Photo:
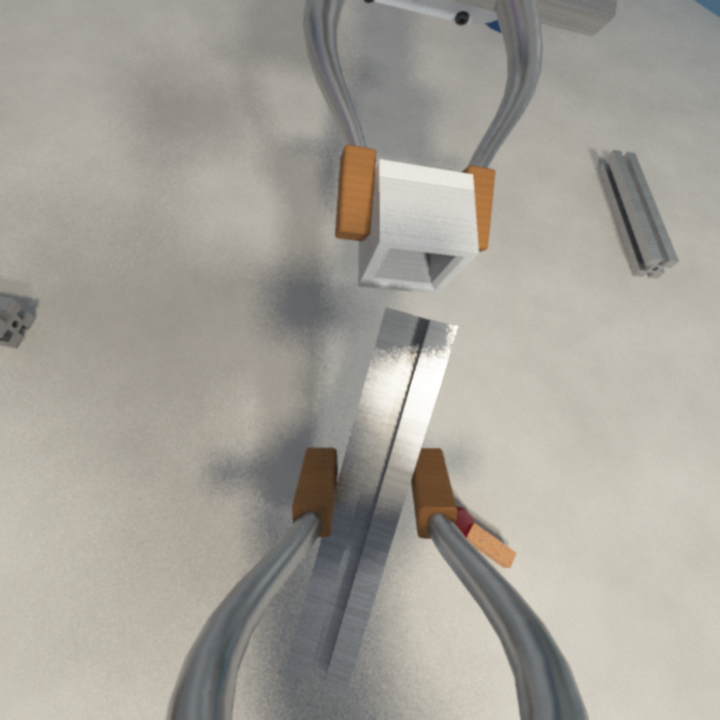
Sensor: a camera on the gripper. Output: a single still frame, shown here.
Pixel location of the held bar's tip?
(420, 317)
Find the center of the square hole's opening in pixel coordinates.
(413, 271)
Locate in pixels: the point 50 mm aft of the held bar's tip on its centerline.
(374, 473)
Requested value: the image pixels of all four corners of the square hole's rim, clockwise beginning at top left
(391, 251), (457, 259), (431, 287), (373, 282)
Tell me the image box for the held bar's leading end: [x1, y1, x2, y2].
[385, 307, 457, 326]
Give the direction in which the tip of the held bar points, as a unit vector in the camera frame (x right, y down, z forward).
[0.26, -0.96, -0.12]
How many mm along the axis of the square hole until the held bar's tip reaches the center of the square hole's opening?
16.4 mm
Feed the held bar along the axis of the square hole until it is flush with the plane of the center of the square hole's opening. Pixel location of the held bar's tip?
(418, 266)
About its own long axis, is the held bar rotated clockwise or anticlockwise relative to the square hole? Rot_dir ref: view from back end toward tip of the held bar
Anticlockwise
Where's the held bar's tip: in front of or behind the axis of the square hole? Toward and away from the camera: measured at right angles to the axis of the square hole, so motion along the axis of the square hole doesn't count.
In front
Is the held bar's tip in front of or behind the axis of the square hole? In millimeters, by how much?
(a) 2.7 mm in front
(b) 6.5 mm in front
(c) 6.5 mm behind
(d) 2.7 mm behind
a
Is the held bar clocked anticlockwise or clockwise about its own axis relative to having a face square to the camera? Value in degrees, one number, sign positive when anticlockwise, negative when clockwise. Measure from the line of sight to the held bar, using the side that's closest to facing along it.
-1.7
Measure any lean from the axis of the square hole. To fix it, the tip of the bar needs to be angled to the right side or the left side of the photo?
It needs to be angled to the left side.
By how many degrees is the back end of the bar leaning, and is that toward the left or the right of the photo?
18.0°, toward the left.
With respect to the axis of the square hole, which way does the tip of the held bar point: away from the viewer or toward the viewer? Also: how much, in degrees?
Toward, 19.6°
